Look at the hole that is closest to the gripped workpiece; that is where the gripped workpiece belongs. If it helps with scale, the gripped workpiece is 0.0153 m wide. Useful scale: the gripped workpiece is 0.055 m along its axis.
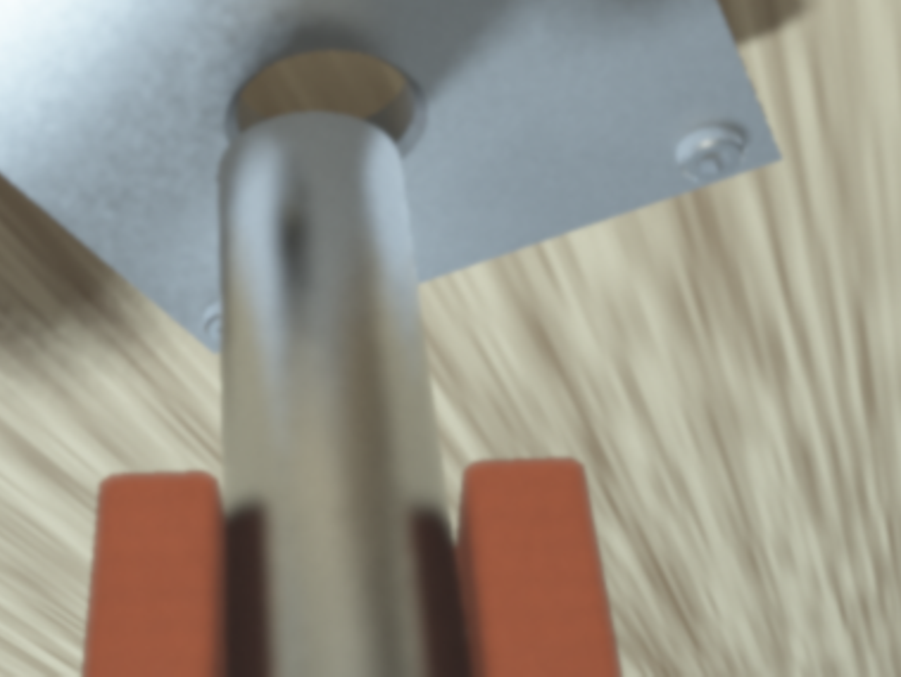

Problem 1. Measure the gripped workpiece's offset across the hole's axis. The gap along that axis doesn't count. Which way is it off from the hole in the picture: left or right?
Left
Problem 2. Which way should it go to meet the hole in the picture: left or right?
Right
